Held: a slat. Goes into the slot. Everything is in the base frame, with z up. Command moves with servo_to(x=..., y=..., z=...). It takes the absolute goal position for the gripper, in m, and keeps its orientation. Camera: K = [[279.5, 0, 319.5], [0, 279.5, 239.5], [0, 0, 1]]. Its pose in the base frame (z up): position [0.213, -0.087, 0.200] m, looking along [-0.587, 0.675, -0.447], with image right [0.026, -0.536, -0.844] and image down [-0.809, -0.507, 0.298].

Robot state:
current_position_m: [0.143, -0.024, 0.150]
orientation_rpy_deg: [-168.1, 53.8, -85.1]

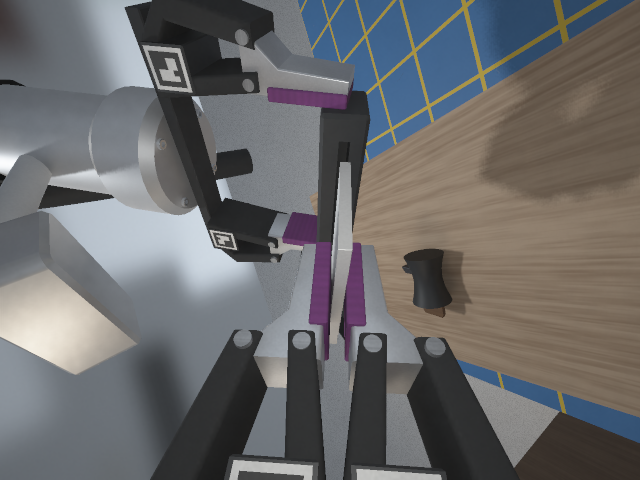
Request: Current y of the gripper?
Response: -0.024
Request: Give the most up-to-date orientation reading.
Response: [-168.1, 53.8, -85.1]
